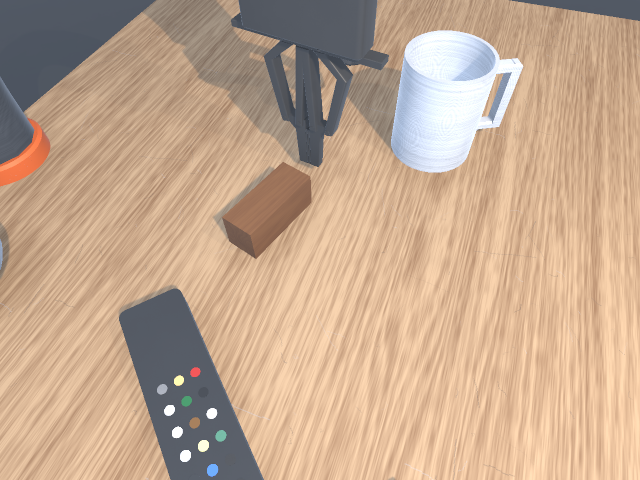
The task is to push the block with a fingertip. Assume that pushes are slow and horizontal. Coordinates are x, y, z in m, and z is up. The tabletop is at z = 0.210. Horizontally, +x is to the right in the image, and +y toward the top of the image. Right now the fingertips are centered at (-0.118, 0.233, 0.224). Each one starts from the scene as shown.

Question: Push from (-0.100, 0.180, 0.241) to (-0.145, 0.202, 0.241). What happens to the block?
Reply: It slides, and turns counterclockwise by about 40° (seen from above).

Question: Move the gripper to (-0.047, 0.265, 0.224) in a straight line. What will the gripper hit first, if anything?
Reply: The mug

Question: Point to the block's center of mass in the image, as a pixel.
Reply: (269, 209)
